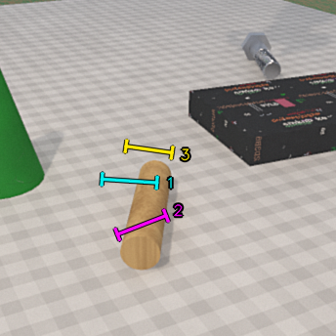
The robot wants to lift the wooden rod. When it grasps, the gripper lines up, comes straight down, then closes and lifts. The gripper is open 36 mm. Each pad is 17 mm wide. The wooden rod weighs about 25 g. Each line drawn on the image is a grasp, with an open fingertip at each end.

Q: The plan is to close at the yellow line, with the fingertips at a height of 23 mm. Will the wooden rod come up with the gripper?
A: No.
